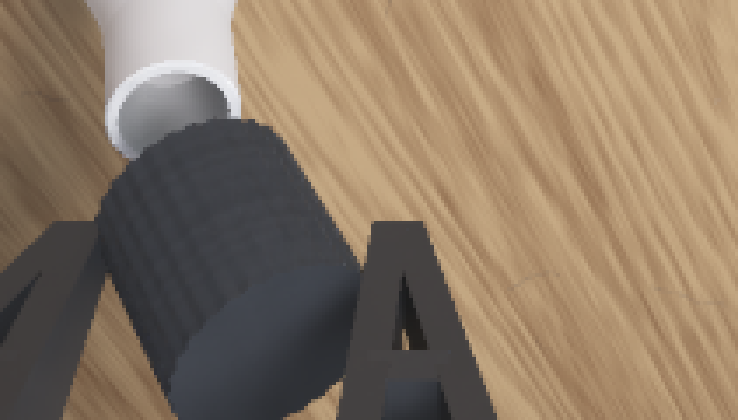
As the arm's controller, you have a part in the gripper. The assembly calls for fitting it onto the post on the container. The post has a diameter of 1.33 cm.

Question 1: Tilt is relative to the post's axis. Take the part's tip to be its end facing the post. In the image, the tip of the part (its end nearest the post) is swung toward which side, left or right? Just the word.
left
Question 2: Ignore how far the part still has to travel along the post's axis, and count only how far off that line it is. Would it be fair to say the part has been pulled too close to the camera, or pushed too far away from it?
pushed
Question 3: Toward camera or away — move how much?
2.0 mm toward the camera.
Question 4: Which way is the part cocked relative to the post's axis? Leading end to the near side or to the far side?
near side
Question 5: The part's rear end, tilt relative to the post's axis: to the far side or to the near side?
far side
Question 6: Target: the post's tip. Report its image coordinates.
(174, 117)
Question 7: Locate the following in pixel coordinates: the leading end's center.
(195, 198)
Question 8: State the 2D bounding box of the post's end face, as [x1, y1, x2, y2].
[105, 62, 241, 170]
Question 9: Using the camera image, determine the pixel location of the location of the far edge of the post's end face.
(178, 170)
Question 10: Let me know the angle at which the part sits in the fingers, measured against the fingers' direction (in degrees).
33.6
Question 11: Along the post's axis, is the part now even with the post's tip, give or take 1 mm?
no
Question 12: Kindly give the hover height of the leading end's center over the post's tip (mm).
10.1
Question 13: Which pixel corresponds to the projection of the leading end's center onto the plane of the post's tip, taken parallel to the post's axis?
(189, 131)
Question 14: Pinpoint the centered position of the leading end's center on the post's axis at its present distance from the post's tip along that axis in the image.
(179, 184)
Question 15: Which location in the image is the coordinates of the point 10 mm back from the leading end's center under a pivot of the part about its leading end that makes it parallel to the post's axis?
(201, 273)
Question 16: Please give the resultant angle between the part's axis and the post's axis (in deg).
18.5
